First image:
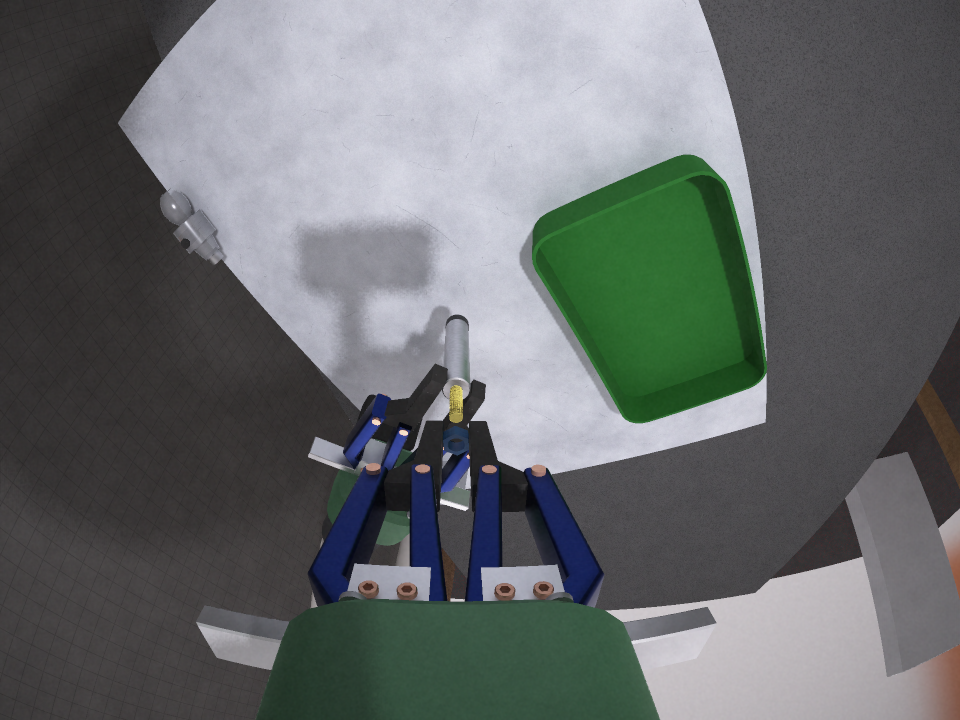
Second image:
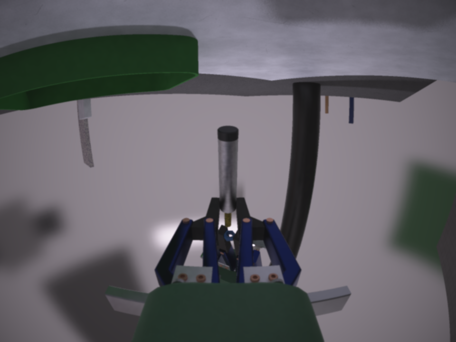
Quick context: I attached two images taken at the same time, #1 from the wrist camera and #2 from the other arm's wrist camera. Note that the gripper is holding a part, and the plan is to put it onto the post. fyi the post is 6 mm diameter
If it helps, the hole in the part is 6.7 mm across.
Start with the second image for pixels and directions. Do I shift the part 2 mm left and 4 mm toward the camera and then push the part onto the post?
Yes. It's already straight, so go ahead.
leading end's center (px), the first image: [456, 436]
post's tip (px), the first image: [455, 417]
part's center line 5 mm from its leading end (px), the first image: [456, 444]
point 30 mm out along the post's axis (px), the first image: [455, 468]
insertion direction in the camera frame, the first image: [-0.04, -0.52, 0.85]
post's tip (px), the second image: [227, 225]
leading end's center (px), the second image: [229, 233]
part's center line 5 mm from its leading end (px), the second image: [229, 237]
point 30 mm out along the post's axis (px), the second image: [227, 245]
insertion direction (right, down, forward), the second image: [0.00, -0.85, -0.53]
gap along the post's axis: 17 mm
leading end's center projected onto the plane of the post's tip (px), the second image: [229, 221]
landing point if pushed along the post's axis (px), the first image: [456, 409]
